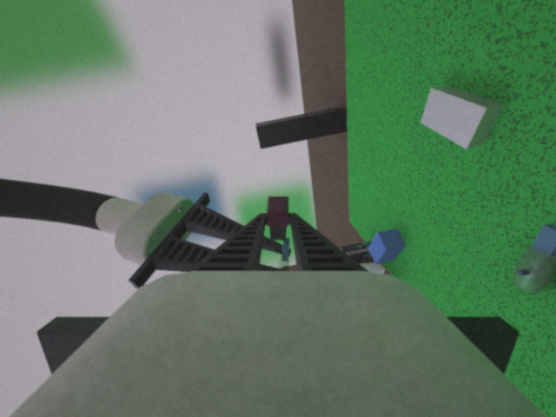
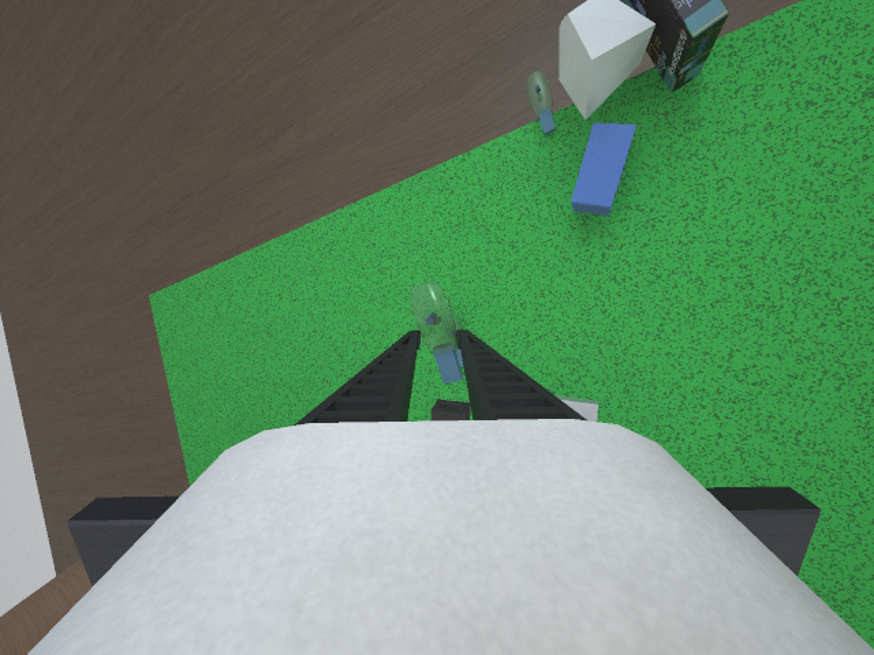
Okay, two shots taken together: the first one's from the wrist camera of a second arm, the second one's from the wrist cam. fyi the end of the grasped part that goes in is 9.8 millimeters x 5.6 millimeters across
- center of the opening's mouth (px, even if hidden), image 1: [278, 232]
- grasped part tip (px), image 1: [286, 240]
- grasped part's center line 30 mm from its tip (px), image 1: [283, 265]
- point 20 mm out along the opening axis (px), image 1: [278, 246]
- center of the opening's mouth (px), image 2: [450, 406]
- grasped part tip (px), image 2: [453, 380]
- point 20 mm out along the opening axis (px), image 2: [451, 369]
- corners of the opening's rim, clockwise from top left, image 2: [442, 402], [462, 404], [459, 410], [439, 407]
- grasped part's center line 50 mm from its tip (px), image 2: [425, 288]
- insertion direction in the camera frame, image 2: [0.01, 0.97, 0.23]
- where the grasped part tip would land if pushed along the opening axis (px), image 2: [453, 400]
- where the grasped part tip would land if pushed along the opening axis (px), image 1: [286, 232]
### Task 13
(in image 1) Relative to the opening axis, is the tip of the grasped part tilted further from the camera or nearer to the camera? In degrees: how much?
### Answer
further, 16 degrees
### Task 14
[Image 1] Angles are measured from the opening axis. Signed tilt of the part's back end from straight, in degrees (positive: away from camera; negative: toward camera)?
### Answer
-16°
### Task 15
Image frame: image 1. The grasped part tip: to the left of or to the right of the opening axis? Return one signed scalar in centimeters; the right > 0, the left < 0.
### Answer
+0.7
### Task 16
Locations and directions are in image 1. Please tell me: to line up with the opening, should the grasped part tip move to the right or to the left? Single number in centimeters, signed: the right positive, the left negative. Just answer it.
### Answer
-0.7
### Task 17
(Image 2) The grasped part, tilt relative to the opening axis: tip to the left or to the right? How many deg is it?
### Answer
right, 16 degrees
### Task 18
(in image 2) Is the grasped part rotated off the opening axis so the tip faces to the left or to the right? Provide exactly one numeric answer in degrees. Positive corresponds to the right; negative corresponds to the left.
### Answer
+16
